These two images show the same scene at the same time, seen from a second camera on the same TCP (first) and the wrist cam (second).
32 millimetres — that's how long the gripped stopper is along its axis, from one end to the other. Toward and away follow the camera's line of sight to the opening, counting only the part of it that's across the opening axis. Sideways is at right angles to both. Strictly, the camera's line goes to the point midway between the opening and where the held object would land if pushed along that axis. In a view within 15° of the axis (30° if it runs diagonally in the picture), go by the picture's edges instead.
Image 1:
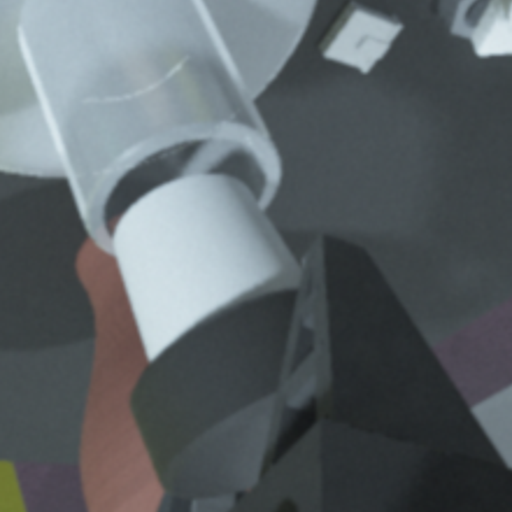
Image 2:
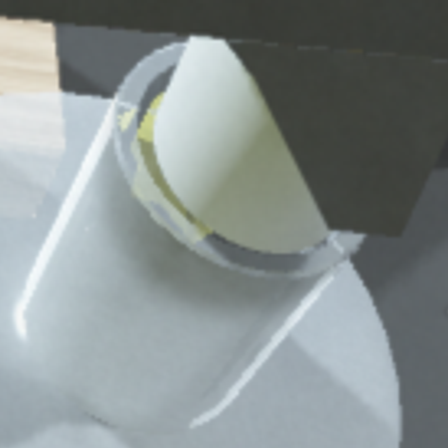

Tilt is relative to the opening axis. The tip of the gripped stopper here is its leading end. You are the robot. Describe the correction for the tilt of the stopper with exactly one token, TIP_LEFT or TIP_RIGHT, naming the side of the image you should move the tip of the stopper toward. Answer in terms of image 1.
TIP_RIGHT
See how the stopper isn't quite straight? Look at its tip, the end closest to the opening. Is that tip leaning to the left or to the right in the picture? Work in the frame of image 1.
Left
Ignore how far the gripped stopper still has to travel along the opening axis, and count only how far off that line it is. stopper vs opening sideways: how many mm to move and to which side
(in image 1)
1.6 mm, right
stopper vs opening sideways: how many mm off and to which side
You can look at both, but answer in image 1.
1.6 mm, left
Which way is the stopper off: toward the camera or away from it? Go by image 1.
Away from the camera, 2.1 mm.
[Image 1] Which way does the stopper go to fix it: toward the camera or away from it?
Toward the camera, 2.1 mm.
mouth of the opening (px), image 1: [187, 201]
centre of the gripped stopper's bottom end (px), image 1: [185, 225]
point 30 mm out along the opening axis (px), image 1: [274, 401]
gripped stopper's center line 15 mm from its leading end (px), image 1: [229, 319]
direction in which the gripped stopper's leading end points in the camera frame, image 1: [-0.42, -0.84, 0.33]
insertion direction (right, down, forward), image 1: [-0.38, -0.85, 0.36]
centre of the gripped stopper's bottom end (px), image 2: [252, 161]
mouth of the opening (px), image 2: [250, 153]
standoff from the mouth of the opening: 1.9 mm
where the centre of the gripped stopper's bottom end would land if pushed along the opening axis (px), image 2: [244, 173]
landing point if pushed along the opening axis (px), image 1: [180, 214]
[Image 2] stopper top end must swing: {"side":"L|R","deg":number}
{"side":"L","deg":2.4}
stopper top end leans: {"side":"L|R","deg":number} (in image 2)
{"side":"R","deg":2.4}
